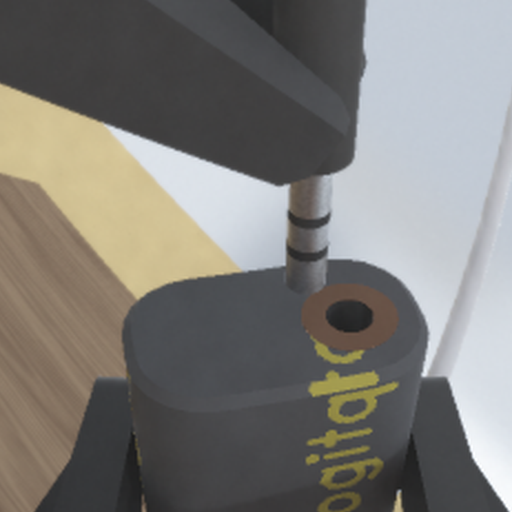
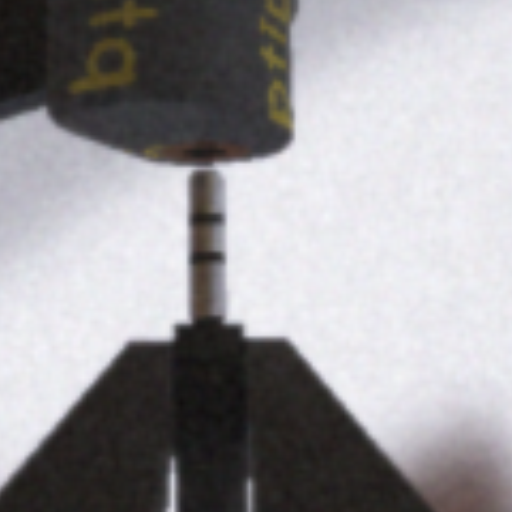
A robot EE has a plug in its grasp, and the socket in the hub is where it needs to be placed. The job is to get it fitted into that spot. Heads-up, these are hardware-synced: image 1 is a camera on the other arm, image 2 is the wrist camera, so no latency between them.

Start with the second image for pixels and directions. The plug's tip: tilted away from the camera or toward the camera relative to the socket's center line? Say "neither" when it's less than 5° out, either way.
neither
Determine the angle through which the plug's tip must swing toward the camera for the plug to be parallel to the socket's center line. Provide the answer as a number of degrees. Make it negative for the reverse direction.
0
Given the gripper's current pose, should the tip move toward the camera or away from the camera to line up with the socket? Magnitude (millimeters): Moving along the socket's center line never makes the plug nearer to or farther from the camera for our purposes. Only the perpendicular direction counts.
away, 4.1 mm
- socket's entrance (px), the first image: (349, 316)
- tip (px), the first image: (305, 285)
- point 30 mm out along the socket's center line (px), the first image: (377, 2)
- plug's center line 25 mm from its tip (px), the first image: (319, 23)
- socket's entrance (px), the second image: (204, 151)
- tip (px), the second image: (205, 170)
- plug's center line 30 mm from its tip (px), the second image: (211, 502)
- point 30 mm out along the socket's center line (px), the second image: (209, 469)
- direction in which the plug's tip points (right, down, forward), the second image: [-0.02, -0.99, 0.13]
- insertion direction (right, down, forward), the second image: [-0.01, -0.99, 0.13]
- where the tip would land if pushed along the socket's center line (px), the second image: (205, 141)
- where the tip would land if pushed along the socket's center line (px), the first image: (303, 307)
